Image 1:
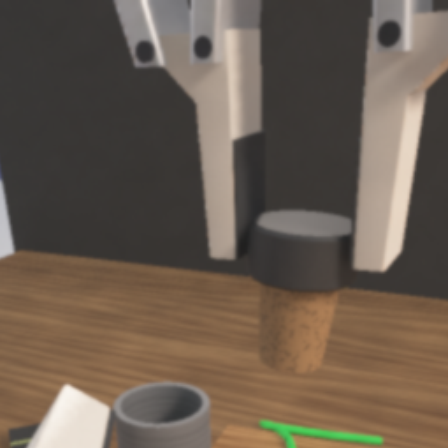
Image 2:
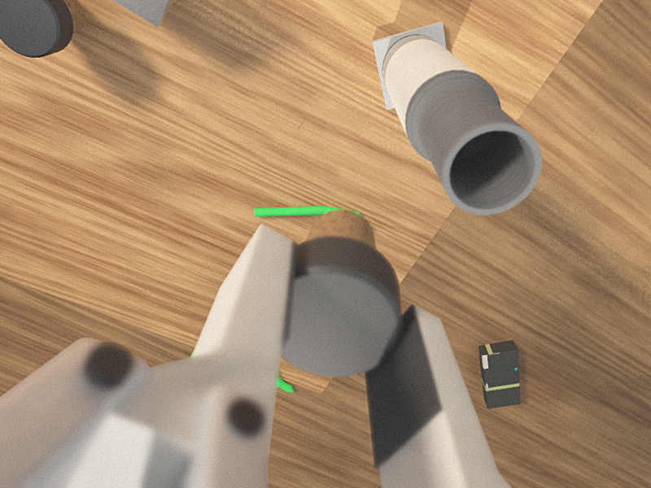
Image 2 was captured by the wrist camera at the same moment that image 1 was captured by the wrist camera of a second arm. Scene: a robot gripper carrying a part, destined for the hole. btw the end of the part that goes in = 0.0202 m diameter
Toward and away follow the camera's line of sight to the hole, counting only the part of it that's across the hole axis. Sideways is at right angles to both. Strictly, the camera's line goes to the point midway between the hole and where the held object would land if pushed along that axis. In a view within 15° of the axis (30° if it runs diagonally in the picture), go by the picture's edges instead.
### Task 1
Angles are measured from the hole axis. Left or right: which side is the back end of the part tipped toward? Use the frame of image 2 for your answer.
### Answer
Left
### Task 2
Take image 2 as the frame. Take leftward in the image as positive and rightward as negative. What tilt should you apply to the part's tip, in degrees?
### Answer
3.7°
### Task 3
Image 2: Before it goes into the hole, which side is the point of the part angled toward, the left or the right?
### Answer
It's angled toward the right.
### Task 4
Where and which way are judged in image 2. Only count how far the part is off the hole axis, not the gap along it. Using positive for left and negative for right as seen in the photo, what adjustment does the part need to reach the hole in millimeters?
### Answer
-41 mm
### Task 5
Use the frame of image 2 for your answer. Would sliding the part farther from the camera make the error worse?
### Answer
Yes
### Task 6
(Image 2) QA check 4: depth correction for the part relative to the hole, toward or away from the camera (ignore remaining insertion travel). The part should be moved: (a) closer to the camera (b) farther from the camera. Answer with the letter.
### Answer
a
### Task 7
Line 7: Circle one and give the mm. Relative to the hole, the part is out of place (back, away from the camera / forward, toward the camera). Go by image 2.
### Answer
Back, away from the camera, 4 mm
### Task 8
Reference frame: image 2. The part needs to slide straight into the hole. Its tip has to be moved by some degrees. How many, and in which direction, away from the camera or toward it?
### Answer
2.3 degrees, toward the camera.
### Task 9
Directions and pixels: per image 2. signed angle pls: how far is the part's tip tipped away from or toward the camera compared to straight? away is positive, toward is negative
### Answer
+2.3°
